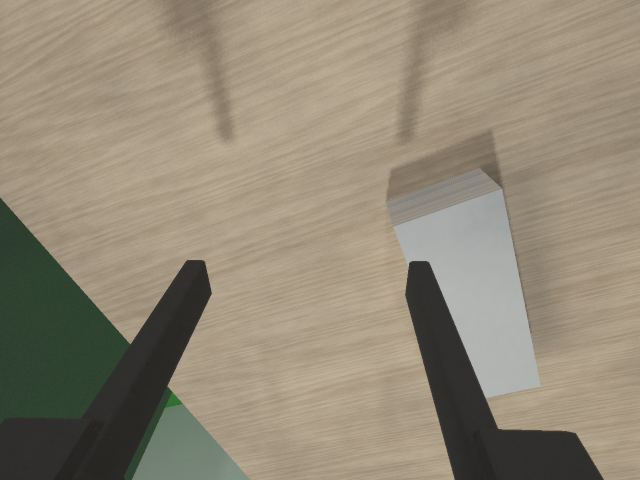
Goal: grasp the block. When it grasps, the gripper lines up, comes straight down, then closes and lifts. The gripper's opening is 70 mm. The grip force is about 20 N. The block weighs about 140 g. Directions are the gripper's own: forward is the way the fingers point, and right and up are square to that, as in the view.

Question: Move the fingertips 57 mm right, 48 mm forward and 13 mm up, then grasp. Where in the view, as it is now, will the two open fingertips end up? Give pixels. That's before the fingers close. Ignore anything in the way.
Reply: (361, 192) and (521, 192)

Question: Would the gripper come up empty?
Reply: Yes

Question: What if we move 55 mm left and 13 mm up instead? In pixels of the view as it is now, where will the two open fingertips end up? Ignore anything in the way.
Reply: (44, 247) and (245, 247)

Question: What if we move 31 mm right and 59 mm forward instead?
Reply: (306, 207) and (449, 207)

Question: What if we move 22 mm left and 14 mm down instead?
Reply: (158, 307) and (343, 310)

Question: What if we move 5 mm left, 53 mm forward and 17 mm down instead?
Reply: (238, 244) and (375, 244)
